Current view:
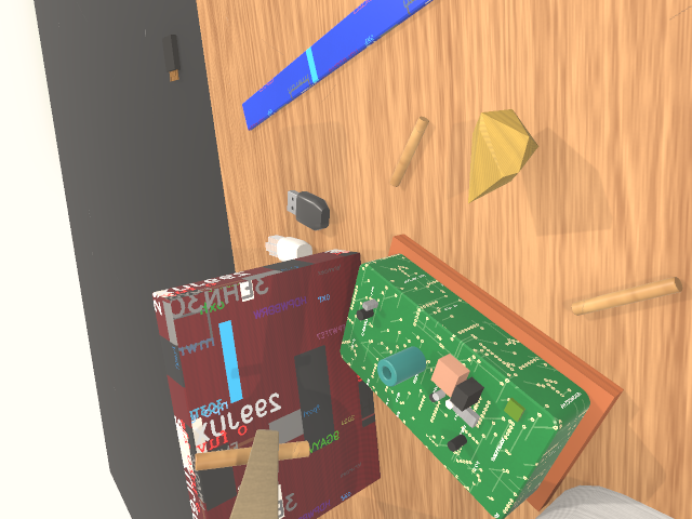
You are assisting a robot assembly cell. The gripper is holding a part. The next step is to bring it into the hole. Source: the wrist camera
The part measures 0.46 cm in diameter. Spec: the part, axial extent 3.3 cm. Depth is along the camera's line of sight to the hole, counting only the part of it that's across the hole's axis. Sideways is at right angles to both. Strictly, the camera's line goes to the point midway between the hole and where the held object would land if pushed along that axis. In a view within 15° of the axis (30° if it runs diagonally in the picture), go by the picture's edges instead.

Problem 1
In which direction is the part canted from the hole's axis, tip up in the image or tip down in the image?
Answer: Down
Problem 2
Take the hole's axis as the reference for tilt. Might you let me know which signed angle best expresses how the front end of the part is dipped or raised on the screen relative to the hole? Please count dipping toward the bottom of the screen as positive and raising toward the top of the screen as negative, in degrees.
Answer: +19°
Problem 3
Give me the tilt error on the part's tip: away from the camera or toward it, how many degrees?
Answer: Toward the camera, 11°
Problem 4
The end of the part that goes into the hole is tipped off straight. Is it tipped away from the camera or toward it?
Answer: toward
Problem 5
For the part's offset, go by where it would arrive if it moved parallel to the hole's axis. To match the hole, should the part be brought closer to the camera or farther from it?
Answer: Farther
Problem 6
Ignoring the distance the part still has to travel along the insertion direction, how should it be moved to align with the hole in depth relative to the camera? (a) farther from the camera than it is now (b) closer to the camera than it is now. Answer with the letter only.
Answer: a
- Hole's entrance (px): [386, 373]
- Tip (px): [308, 448]
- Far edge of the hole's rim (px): [382, 375]
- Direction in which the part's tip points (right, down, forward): [0.94, 0.01, 0.34]
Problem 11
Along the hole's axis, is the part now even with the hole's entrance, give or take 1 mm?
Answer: No
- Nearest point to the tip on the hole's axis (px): [286, 419]
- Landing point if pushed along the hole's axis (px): [408, 395]
